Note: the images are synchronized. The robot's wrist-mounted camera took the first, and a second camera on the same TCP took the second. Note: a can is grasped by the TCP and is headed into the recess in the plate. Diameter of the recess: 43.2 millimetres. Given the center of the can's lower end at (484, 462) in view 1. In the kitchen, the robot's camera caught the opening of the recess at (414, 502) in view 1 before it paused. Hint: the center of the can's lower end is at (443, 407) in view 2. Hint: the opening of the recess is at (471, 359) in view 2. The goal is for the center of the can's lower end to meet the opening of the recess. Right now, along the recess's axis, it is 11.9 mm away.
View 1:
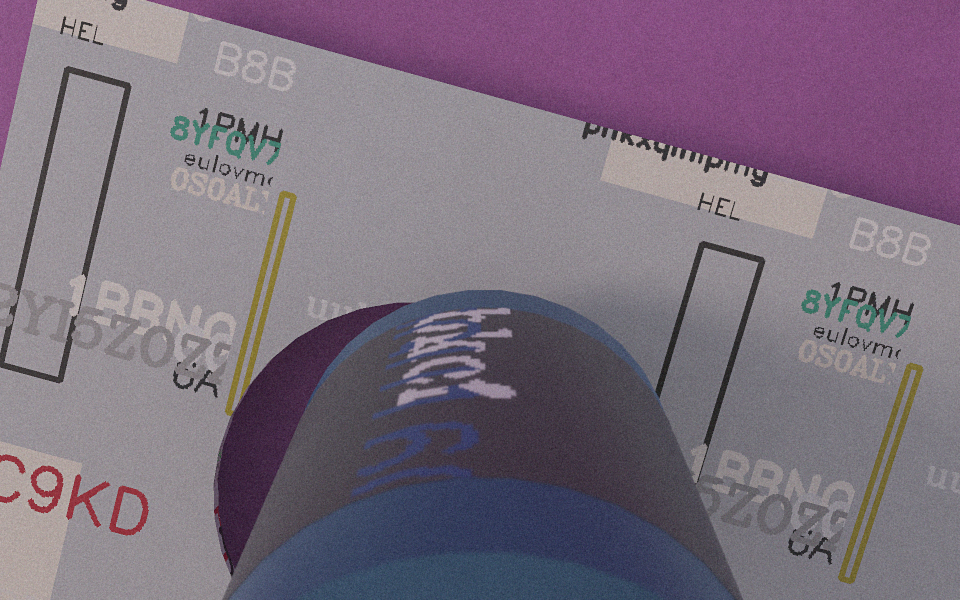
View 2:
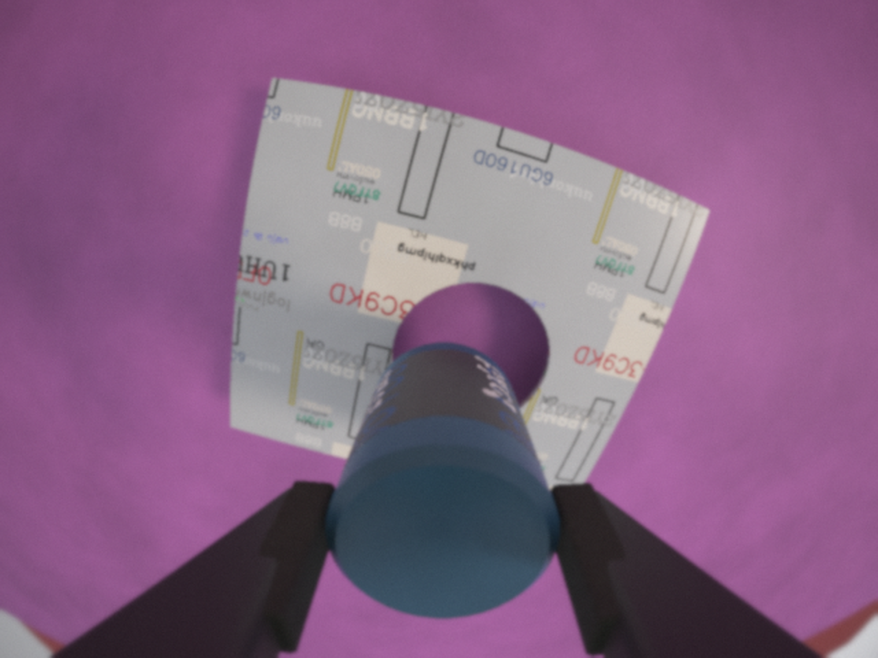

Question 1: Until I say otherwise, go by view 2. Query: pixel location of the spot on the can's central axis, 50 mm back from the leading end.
(442, 539)

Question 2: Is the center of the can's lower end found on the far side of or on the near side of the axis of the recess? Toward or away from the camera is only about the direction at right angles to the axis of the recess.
Far side

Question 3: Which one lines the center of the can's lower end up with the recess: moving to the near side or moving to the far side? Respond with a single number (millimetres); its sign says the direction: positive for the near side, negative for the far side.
7

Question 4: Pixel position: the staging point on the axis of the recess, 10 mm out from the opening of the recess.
(474, 377)

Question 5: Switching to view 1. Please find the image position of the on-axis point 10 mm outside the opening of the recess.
(407, 532)

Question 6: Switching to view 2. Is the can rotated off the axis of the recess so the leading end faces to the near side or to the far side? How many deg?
Far side, 9°

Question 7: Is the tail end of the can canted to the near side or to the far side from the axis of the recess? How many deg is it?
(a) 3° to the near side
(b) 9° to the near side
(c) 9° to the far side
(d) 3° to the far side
b

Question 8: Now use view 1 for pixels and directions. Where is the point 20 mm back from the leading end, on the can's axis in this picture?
(483, 564)

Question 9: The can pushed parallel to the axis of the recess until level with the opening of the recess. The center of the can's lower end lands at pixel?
(485, 433)

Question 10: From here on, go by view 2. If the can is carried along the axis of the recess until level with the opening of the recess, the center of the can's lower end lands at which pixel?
(443, 384)

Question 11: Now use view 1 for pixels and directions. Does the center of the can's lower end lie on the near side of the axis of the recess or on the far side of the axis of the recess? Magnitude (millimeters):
Near side, 9 mm

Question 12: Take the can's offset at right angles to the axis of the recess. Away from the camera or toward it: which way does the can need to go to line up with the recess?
away

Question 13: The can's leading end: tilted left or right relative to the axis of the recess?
Left

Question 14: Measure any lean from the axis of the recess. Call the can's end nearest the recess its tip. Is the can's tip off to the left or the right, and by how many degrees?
The left, 2°
